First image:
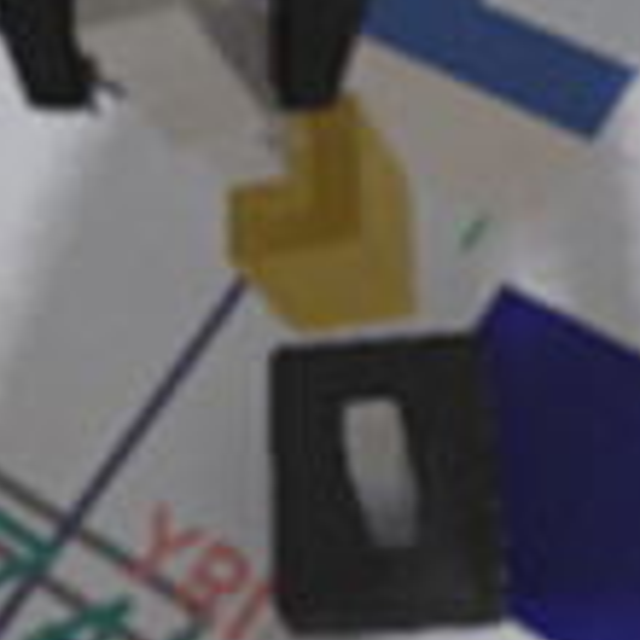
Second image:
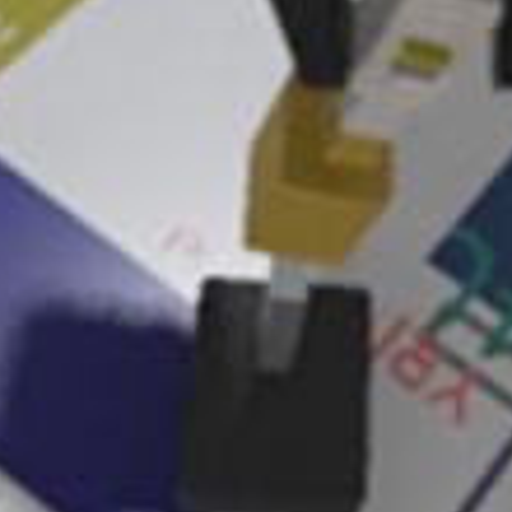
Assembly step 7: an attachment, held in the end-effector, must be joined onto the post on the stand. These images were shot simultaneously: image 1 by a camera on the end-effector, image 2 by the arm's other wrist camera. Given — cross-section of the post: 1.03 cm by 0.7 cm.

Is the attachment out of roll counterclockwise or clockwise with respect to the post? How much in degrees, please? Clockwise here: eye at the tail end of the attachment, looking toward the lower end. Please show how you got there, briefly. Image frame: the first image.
Across its lower end, its midline runs from [290, 267] to [415, 245]
Matched to the post, that would run from [290, 267] to [415, 244]
So it's rolled about 0°
Final answer: 0 degrees
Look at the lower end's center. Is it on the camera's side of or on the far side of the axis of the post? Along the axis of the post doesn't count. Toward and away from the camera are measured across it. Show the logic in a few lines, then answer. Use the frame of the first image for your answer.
The first image: lower end at [352, 256], post at [371, 436]
The second image: lower end at [295, 204], post at [289, 273]
Let g be the gap along the axis, d the offset away from the first image's camera, and s the offset to the right in the first image
s ≈ 3.7 mm
In the first image it looks 21.9 mm out along the axis: 0.37 g + 0.93 d - 0.02 s = 21.9
In the second image it looks 10.6 mm out along the axis: 0.43 g - 0.85 d - 0.29 s = 10.6
Solving: g = 41.3 mm, d = 7.2 mm
Final answer: Far side
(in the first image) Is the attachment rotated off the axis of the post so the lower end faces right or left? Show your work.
Lower end at [352, 256]
50 mm back along its center line: [196, 47]
If it were straight, that would be at [294, 26]
The difference has a component of 100.5 px left
At about 10.11 px/mm, that's 100.5 / 10.11 = 9.9 mm
Its tail end leans asin(9.9 / 50) = 11° that way, so its lower end points right
Final answer: Right
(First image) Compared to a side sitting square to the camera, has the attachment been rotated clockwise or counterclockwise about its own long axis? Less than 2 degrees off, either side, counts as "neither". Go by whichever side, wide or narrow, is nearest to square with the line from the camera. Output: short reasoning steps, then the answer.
Across its lower end, its midline runs from [290, 267] to [415, 245]
Square to the camera, that would run from [299, 295] to [404, 217]
So it's rolled about 30° clockwise
Final answer: Clockwise
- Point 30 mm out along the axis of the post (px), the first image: [347, 351]
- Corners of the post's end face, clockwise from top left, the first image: [345, 404], [394, 400], [398, 468], [348, 471]
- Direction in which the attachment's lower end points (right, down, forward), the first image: [0.38, 0.41, 0.83]
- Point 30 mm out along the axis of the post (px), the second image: [304, 196]
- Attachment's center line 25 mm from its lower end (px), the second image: [346, 124]
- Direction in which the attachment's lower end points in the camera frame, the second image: [-0.38, 0.45, 0.81]
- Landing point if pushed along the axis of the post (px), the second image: [274, 311]
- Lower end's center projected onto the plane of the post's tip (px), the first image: [384, 384]
